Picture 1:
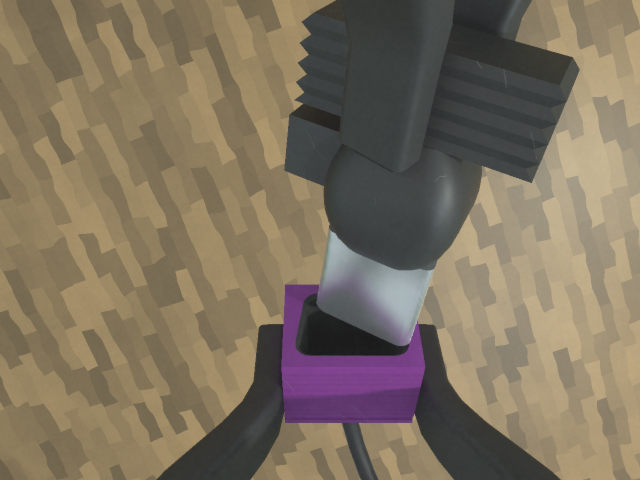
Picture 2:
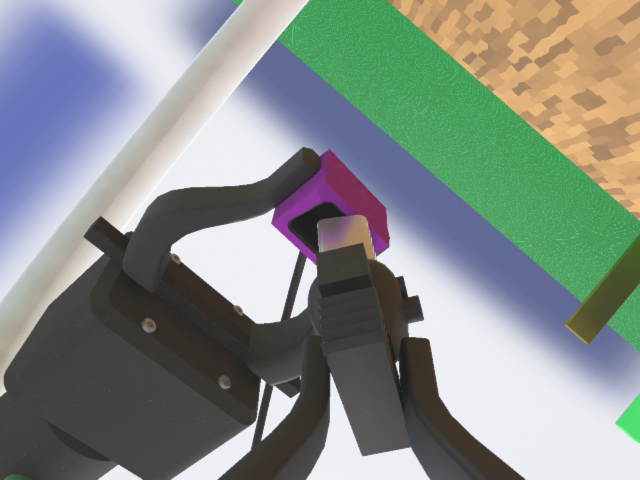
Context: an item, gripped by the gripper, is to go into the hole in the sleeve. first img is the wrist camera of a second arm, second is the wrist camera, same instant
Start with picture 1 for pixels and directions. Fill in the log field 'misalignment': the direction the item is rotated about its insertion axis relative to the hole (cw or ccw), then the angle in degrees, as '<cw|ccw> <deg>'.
cw 28

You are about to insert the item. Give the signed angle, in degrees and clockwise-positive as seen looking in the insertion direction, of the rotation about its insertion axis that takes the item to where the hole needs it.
-28°

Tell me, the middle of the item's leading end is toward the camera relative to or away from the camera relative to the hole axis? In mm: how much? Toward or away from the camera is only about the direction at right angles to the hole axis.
4 mm away

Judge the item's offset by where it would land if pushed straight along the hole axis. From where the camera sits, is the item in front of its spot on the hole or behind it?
behind

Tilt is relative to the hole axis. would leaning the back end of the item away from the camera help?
no

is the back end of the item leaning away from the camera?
yes

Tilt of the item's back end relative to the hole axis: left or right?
Right

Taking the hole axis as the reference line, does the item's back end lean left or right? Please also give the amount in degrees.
6° right

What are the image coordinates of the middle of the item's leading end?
(371, 307)

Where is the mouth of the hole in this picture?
(350, 322)

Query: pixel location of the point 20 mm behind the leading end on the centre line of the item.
(389, 238)

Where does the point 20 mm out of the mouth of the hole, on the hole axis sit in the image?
(355, 259)

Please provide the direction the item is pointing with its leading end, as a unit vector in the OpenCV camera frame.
[-0.11, 0.76, 0.64]

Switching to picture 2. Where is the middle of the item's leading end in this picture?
(347, 241)

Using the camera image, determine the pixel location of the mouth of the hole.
(329, 234)

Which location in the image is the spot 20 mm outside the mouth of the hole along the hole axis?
(326, 274)

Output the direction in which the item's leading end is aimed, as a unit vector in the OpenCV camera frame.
[-0.04, -0.59, 0.81]

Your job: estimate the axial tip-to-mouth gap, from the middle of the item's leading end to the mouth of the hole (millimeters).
1

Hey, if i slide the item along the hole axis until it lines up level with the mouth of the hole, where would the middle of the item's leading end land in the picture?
(347, 239)

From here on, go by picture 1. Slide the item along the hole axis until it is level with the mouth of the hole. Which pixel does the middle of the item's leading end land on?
(371, 311)
